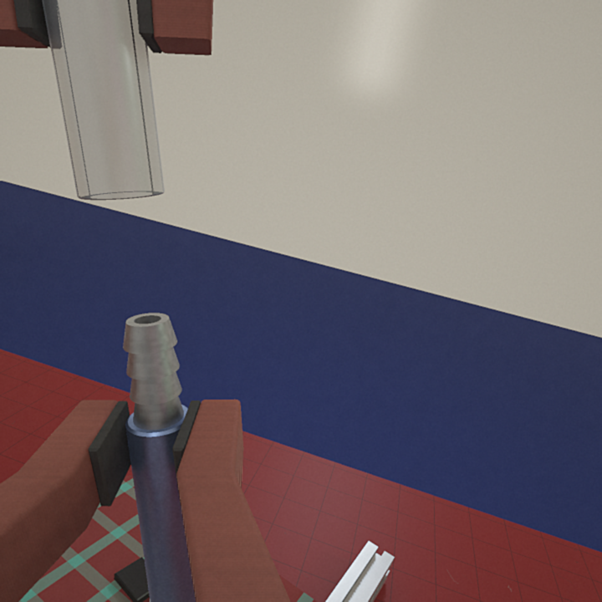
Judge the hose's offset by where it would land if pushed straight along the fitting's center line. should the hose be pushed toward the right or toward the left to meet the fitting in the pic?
toward the right
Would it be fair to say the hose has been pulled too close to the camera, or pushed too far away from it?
pulled
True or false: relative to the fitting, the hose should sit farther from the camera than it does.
True
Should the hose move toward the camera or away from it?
away
